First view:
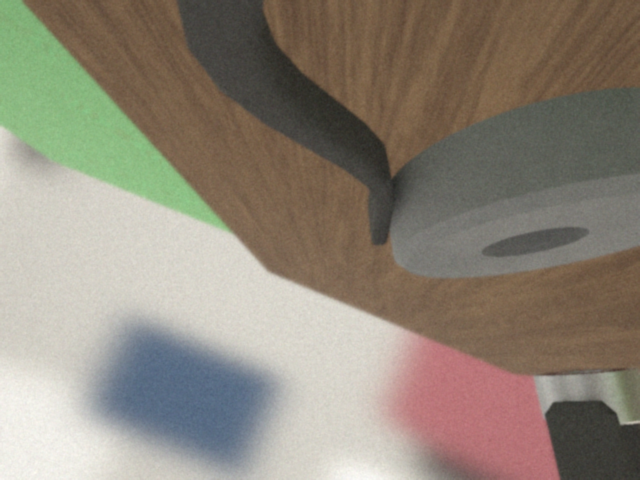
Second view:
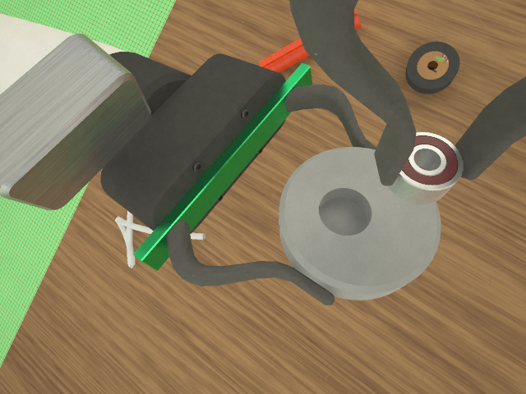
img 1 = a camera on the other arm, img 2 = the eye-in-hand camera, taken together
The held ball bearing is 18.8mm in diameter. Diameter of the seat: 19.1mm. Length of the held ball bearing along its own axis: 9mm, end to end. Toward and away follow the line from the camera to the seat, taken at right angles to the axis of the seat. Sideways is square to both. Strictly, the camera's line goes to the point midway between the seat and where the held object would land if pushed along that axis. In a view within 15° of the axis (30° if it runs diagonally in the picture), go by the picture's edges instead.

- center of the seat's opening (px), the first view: x=532, y=243
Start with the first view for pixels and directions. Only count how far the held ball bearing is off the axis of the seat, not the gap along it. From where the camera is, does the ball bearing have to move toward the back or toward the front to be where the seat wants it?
front
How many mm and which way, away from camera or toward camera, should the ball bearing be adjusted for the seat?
16.5 mm toward the camera.
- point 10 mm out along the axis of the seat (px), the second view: x=349, y=199
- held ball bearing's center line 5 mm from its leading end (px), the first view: x=589, y=397
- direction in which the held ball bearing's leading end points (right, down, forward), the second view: [0.07, 0.44, 0.90]
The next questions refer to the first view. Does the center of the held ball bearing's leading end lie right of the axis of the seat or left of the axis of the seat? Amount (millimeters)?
2.7 mm right
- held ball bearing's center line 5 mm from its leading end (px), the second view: x=422, y=166
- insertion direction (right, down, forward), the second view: [0.06, 0.44, 0.90]
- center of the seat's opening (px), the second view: x=345, y=210
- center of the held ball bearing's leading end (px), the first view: x=582, y=371
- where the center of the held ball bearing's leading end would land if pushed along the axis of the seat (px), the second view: x=391, y=209
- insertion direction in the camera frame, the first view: [-0.09, -0.95, 0.30]
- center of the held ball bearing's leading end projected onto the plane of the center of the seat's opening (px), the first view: x=551, y=255
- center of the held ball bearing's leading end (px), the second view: x=416, y=175
